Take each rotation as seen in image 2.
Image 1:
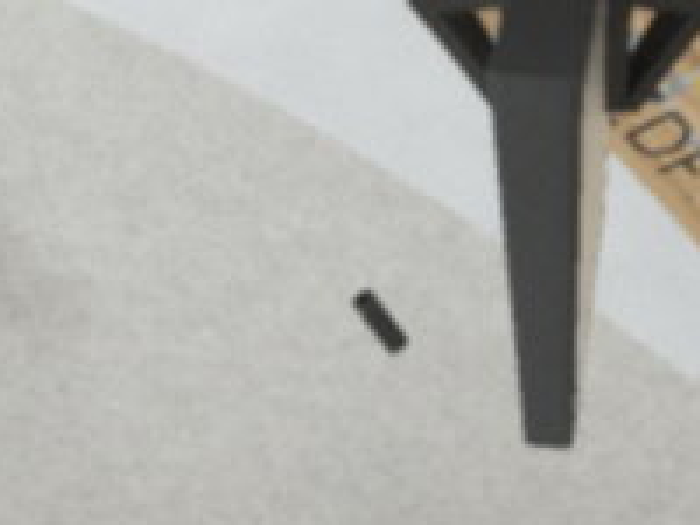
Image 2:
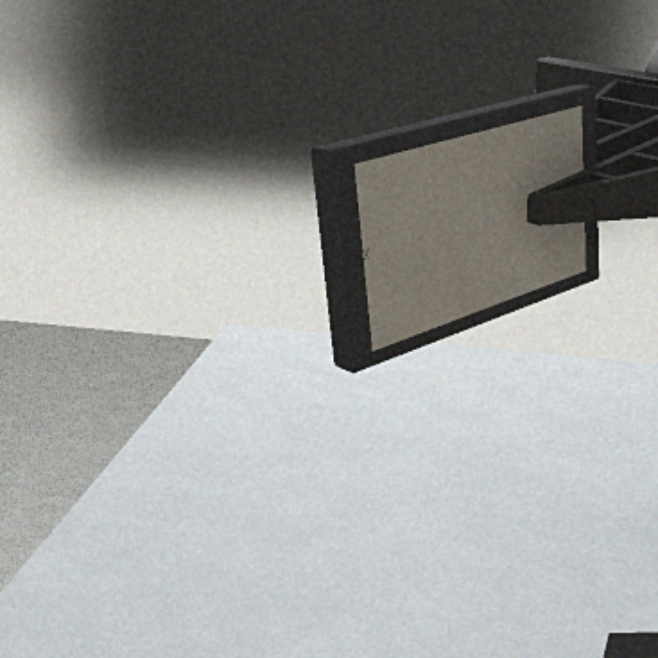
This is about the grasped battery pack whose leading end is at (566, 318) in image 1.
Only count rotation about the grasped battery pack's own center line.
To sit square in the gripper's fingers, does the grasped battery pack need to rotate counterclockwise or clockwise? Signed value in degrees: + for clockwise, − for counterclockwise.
7

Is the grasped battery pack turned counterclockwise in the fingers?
yes

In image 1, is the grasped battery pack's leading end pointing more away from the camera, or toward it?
away
